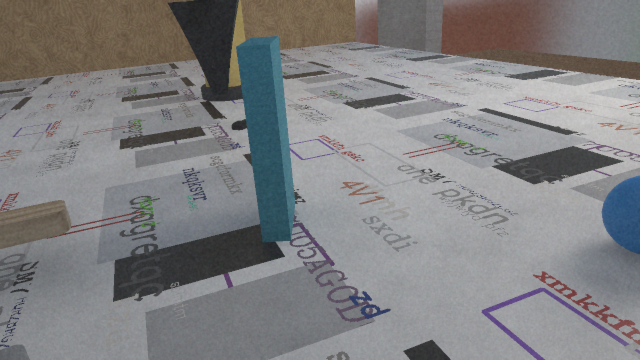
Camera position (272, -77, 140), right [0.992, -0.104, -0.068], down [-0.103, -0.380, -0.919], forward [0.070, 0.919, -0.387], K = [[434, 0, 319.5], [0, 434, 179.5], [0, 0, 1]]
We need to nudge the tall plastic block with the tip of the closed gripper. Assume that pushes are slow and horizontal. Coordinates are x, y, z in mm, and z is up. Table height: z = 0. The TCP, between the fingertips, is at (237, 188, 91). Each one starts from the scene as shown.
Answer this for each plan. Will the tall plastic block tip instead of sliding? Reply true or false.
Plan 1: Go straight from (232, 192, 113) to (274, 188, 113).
true
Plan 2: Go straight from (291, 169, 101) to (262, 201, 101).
true
